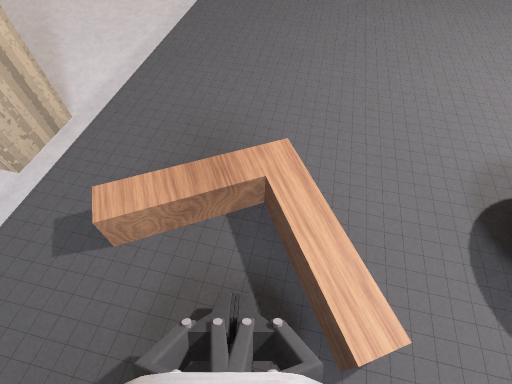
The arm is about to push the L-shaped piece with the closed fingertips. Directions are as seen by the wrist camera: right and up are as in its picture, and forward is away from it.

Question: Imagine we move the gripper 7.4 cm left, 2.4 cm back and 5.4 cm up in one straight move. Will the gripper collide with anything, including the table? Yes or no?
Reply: No

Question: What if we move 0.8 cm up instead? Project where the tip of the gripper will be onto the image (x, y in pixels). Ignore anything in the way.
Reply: [235, 290]
